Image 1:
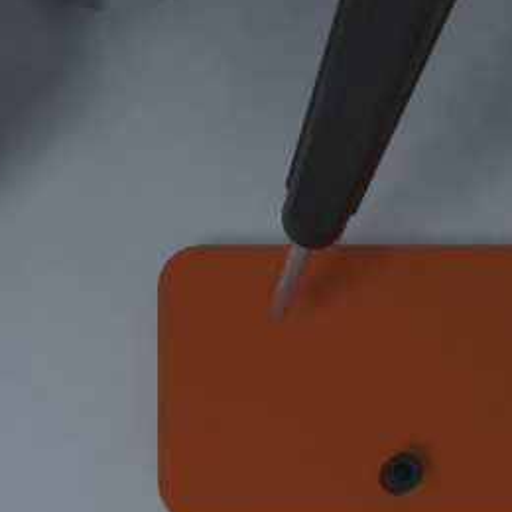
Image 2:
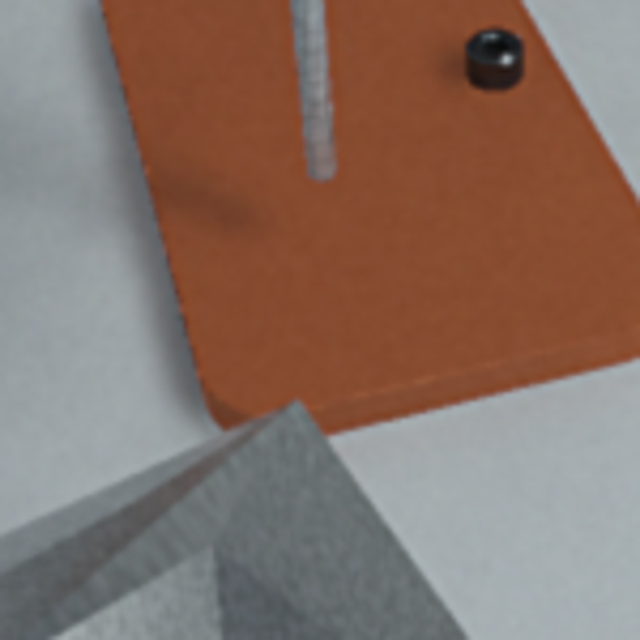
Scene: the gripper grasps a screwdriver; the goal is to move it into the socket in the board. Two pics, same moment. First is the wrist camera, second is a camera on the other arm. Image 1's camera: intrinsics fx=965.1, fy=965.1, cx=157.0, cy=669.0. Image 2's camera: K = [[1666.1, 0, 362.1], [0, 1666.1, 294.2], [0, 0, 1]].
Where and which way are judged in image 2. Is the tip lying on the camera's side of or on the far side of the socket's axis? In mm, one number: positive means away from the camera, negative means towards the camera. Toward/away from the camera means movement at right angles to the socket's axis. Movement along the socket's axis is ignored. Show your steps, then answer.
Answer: Image 2: tip at [322, 174], socket at [494, 43]
Image 1: tip at [277, 313], socket at [403, 471]
Let g be the gap along the axis, d the offset away from image 2's camera, and s the offset to the right in image 2
s ≈ -23.9 mm
In image 2 it looks -15.4 mm out along the axis: 0.8 g + 0.59 d + 0.04 s = -15.4
In image 1 it looks -42.6 mm across the axis (down is positive): 0.8 d + 0.59 s = -42.6
Solving: g = 8.2 mm, d = -35.6 mm
Answer: -35.6

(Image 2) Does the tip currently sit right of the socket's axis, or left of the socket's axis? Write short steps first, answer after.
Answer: Tip at [322, 174], socket at [494, 43]
Gap along the axis ≈ 8.0 mm
Pushed straight in, it lands at [327, 221]
Its miss has a component of 176.5 px left
Scale that way ≈ 7.39 px/mm
Offset = 176.5 / 7.39 = 23.9 mm
Answer: Left

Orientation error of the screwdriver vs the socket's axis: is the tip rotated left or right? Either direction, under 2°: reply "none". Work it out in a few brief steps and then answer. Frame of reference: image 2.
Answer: Tip at [322, 174]
20 mm back along its center line: [310, 42]
If it were straight, that would be at [307, 43]
The difference has a component of 2.9 px right
At about 8.58 px/mm, that's 2.9 / 8.58 = 0.3 mm
Its tail end leans asin(0.3 / 20) = 1° that way, so its tip points left
Answer: none
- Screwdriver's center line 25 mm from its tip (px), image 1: [295, 265]
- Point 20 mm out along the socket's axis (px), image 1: [429, 450]
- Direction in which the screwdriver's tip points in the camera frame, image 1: [-0.01, -0.01, 1.00]
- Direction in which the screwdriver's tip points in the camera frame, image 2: [0.05, 0.72, 0.69]
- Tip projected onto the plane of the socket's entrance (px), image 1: [273, 327]
